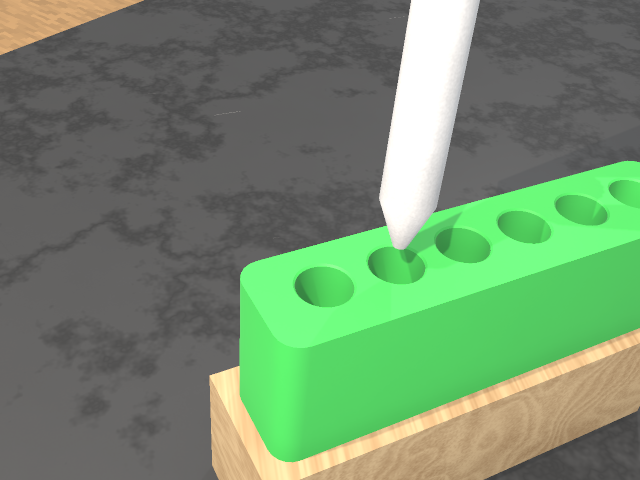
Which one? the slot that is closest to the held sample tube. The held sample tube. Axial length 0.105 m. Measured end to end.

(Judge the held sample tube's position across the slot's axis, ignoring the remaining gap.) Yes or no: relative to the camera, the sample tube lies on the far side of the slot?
No
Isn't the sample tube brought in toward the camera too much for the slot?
Yes
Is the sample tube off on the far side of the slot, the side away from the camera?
No
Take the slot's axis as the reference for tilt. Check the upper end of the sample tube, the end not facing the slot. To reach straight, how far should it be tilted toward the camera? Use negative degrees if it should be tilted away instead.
9°
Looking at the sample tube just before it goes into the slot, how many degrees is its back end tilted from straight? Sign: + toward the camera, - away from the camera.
-9°
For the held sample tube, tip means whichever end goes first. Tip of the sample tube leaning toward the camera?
Yes
